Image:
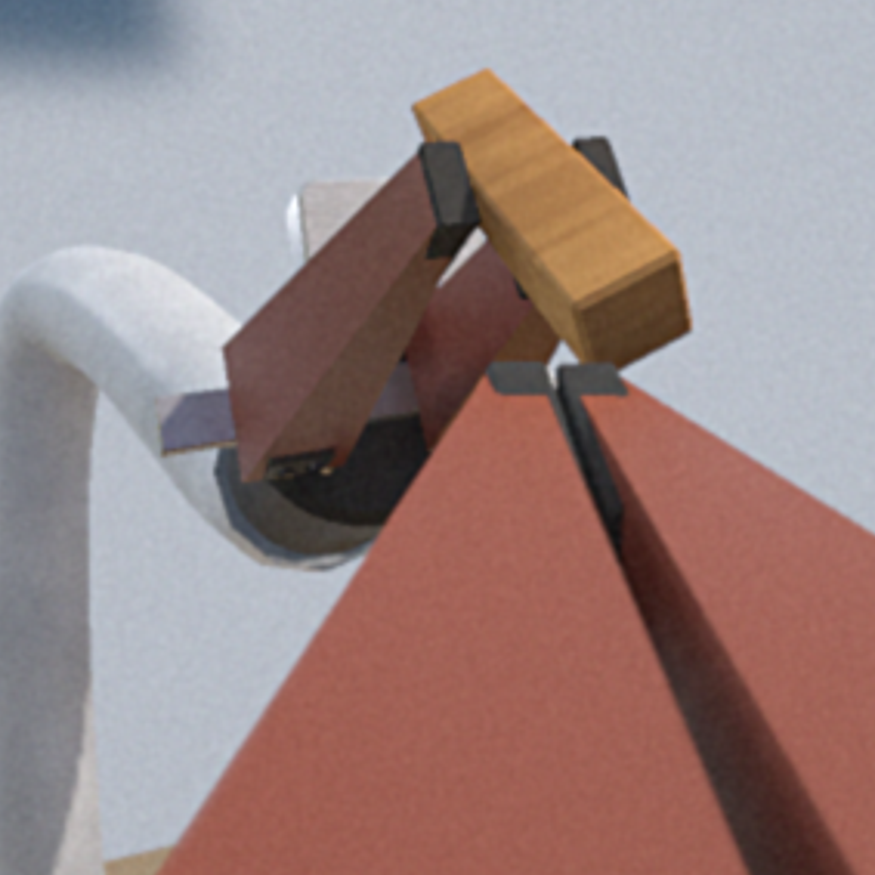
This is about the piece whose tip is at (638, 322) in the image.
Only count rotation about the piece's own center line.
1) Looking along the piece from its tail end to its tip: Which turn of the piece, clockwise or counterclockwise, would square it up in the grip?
Counterclockwise
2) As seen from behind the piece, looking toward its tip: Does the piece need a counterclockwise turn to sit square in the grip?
Yes
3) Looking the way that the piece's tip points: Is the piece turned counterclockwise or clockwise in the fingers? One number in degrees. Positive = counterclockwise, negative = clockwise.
-27
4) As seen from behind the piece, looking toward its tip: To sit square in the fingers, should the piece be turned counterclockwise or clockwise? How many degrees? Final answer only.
Counterclockwise, 27°
